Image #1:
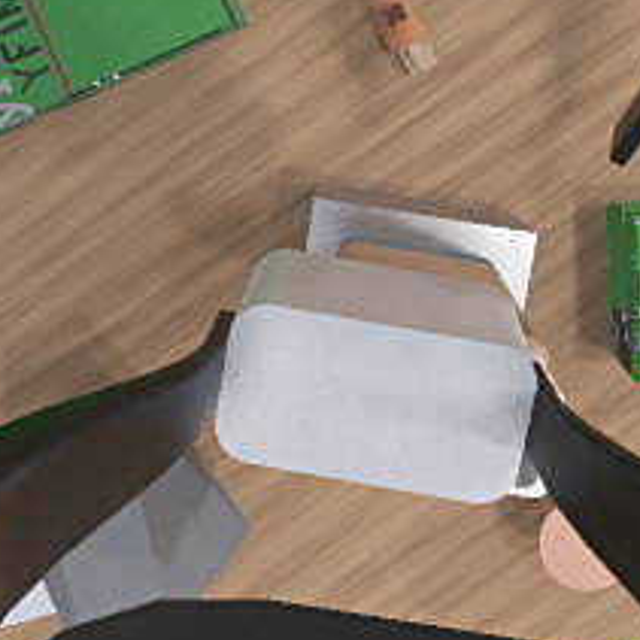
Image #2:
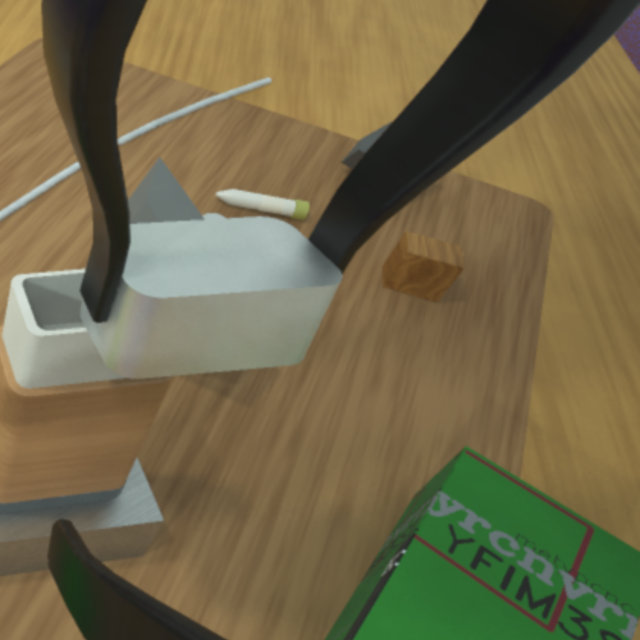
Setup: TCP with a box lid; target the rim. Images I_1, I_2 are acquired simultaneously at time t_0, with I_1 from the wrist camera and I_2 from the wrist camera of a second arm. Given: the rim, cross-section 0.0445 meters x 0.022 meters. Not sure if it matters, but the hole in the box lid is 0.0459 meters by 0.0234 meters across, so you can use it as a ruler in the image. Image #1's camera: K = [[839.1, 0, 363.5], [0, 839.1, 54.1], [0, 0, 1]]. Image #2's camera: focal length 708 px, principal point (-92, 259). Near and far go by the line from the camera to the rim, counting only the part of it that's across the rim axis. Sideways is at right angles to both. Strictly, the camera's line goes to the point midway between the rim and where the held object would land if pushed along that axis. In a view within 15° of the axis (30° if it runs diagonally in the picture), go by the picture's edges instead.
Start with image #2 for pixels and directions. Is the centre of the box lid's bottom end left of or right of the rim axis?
right
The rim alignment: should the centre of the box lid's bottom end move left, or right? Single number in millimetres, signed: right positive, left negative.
-23
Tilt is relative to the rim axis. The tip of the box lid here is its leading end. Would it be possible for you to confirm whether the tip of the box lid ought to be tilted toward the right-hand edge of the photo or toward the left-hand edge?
It ought to be tilted toward the left-hand edge.
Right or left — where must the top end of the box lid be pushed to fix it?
It must be pushed to the right.
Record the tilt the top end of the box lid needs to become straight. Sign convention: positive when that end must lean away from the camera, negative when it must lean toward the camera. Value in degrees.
-7°
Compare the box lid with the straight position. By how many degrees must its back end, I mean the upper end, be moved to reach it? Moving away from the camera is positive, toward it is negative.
-7°
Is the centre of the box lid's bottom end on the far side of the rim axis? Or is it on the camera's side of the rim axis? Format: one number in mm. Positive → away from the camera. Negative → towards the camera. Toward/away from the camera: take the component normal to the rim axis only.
-4
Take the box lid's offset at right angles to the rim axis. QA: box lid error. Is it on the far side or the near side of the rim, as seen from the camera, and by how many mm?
Near side, 4 mm
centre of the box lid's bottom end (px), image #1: (377, 334)
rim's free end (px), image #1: (446, 427)
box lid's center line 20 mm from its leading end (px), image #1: (374, 391)
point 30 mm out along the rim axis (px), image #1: (467, 513)
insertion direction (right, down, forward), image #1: [-0.01, -0.02, 1.00]
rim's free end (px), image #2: (99, 297)
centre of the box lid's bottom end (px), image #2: (188, 332)
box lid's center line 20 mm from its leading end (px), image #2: (210, 268)
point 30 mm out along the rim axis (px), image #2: (126, 210)
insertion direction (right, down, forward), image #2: [-0.02, 0.72, 0.69]
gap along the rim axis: 3 mm
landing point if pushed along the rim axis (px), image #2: (185, 339)
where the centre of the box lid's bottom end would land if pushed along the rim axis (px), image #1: (376, 330)
